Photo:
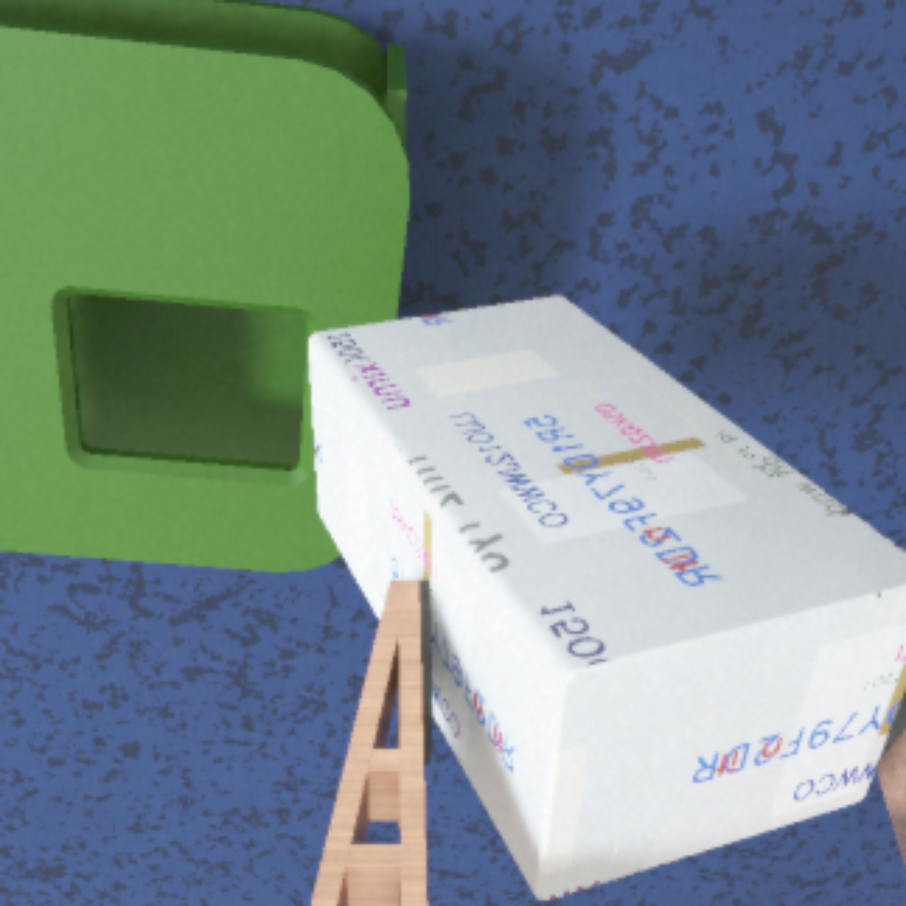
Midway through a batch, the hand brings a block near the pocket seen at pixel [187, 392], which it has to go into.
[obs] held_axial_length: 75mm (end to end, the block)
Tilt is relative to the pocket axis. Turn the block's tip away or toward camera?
toward
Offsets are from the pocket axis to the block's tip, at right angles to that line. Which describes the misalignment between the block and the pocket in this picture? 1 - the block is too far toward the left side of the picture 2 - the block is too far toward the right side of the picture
2
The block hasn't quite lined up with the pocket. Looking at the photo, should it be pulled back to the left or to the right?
It should be pulled back to the left.
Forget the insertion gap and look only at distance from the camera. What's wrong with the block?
Too close to the camera.
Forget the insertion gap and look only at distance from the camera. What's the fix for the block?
Move it away from the camera.
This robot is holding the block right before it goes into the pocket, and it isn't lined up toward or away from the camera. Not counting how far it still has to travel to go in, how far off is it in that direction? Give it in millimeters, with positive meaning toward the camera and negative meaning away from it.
+17.5 mm
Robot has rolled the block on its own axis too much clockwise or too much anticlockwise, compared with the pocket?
anticlockwise
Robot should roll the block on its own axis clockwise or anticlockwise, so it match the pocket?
clockwise
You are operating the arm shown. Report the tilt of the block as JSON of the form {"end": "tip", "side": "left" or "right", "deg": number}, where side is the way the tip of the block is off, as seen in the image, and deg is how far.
{"end": "tip", "side": "left", "deg": 19}
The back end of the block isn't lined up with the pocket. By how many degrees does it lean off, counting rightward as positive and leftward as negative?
+19°
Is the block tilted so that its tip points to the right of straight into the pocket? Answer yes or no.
no
